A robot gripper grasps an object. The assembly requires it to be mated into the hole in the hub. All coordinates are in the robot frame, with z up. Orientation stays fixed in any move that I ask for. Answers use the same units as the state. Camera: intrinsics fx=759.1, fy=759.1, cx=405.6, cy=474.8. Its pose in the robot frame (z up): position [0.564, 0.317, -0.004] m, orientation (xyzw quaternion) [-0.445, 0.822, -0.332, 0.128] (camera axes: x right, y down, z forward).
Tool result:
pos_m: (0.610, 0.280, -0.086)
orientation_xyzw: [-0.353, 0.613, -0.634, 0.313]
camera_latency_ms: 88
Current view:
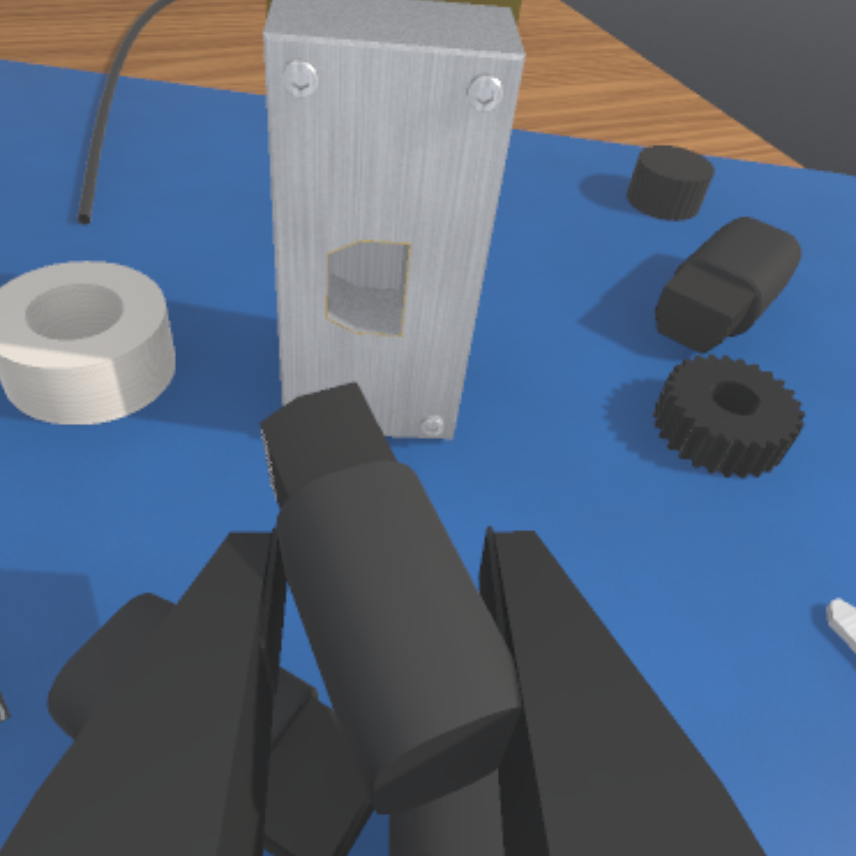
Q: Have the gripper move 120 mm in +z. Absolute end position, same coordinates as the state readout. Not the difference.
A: (0.610, 0.280, 0.034)
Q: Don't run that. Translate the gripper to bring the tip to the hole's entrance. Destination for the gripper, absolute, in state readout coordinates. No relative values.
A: (0.644, 0.248, -0.092)
